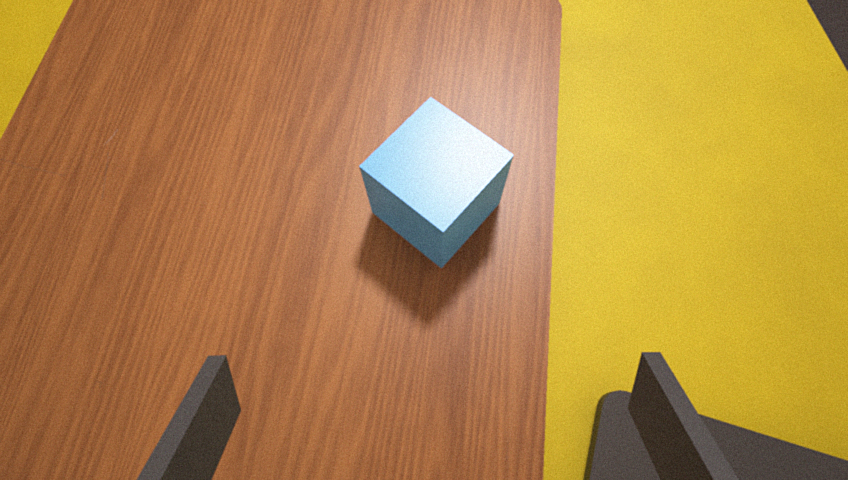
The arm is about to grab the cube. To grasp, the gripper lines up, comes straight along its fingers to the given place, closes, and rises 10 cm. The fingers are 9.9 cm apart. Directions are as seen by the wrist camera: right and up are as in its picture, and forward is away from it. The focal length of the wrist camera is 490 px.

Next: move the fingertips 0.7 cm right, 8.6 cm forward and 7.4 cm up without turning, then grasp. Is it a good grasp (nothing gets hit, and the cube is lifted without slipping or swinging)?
Yes
